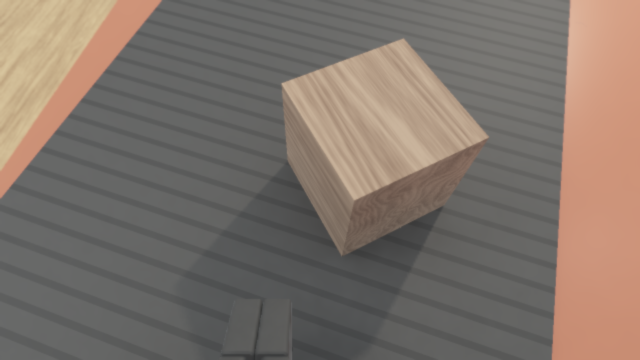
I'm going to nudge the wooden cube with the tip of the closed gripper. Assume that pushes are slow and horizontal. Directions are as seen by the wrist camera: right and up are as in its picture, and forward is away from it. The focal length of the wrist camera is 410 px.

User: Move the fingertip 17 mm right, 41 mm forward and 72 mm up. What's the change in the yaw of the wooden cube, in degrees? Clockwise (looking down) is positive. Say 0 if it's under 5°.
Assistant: 31
